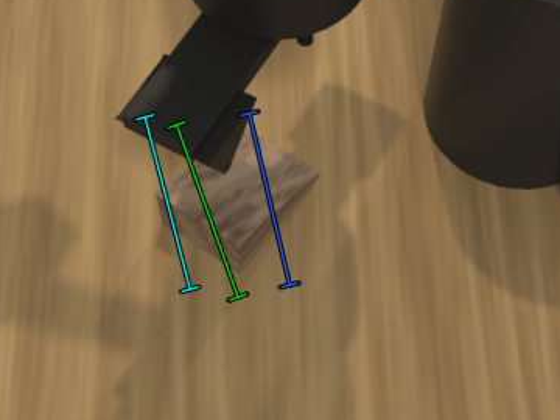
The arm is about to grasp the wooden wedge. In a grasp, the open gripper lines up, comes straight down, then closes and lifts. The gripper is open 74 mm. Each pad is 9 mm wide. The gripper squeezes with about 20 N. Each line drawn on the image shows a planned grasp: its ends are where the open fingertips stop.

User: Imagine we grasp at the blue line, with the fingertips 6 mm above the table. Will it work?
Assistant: No.
